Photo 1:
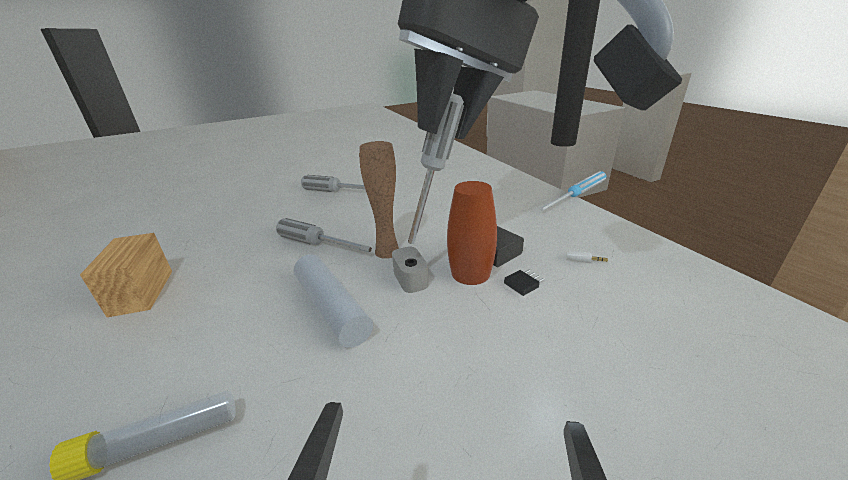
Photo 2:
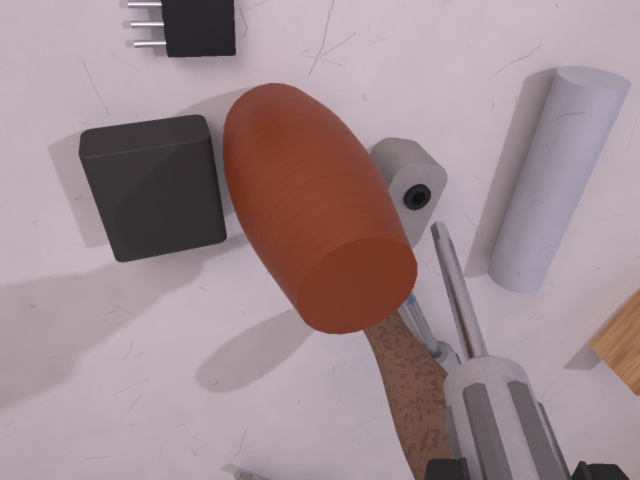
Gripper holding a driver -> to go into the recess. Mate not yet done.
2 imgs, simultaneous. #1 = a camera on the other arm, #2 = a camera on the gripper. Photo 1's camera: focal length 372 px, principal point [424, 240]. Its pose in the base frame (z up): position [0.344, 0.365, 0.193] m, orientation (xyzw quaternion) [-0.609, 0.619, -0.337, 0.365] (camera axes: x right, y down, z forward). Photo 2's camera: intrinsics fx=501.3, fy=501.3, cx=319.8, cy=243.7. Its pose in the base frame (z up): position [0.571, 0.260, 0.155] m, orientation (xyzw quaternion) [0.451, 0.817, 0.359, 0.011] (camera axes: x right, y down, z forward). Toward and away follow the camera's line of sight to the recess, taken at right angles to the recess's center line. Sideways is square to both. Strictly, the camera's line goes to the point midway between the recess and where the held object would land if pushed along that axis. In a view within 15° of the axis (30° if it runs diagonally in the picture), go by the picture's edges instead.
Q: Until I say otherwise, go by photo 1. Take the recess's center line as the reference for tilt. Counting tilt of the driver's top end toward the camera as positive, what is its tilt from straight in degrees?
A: -8.3°

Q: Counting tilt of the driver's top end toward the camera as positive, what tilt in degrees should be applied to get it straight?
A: 8.3°

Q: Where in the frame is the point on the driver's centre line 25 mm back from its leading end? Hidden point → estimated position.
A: [418, 214]

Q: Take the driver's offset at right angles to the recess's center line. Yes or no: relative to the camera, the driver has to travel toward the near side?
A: Yes

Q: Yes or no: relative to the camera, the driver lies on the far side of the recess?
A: Yes

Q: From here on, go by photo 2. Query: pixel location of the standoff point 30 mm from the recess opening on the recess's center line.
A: [461, 248]

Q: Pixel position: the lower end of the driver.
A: [438, 227]

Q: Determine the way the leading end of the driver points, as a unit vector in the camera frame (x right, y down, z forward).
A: [0.03, -0.58, 0.82]

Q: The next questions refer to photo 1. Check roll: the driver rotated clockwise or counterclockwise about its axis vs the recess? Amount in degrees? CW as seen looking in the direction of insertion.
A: 16.0 degrees counterclockwise

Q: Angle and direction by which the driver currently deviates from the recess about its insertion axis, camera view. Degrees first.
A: 16.0° counterclockwise

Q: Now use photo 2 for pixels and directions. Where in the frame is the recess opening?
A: [418, 198]

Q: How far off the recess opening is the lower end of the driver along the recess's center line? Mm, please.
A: 17.5 mm

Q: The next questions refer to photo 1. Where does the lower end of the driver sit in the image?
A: [410, 242]

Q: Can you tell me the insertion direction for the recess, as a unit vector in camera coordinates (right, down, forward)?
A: [0.04, 0.86, 0.51]

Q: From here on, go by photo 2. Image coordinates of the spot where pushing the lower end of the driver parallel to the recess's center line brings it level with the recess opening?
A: [415, 199]

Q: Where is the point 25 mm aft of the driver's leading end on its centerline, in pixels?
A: [452, 274]

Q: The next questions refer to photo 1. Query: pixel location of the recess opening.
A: [410, 261]

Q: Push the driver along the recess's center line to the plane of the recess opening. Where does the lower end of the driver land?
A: [412, 261]

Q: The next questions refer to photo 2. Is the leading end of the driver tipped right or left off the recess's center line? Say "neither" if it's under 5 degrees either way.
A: Right

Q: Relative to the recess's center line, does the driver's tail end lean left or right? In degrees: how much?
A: 13.0 degrees left
